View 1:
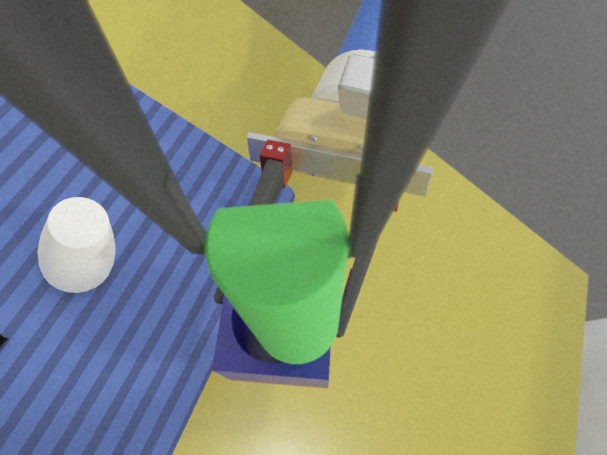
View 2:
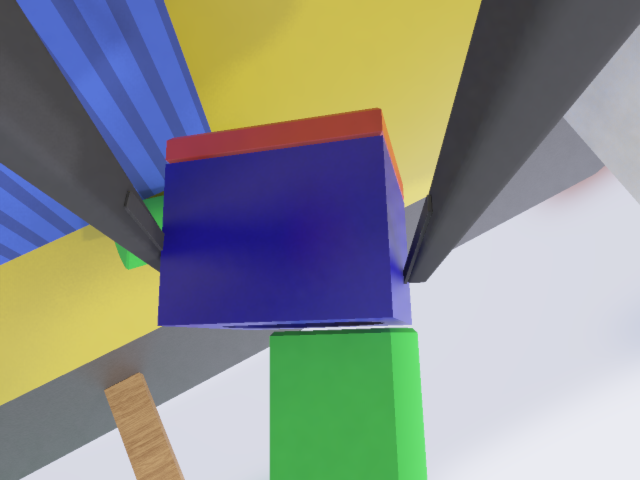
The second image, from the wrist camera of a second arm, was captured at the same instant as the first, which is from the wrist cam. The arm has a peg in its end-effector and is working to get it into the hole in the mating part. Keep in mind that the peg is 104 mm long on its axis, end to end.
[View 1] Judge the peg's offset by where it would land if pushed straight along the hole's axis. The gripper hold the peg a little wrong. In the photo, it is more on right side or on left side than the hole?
Right side

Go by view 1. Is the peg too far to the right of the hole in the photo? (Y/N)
Y

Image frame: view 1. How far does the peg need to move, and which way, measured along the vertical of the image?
3 mm toward the top

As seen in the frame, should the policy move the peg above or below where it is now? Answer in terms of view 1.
Above

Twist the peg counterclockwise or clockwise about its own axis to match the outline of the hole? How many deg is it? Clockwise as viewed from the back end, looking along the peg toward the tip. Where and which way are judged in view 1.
8 deg clockwise

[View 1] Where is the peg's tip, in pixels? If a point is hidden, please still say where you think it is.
[297, 321]

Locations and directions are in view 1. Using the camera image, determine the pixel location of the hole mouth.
[276, 316]

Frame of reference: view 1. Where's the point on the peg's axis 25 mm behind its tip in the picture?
[293, 309]

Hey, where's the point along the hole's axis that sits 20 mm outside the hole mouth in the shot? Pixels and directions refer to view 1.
[271, 306]

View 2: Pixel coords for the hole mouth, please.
[303, 325]

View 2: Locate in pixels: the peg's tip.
[342, 330]

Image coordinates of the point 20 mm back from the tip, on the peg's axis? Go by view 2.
[345, 405]

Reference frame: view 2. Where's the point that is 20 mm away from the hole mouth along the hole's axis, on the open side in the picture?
[304, 400]

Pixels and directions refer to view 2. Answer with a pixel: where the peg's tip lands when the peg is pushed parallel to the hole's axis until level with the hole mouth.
[342, 324]

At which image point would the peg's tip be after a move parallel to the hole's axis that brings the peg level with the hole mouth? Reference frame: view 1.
[297, 322]

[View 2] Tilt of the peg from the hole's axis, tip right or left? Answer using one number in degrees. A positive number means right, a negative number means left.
0

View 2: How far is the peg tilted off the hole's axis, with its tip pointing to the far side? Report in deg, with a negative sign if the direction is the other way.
0
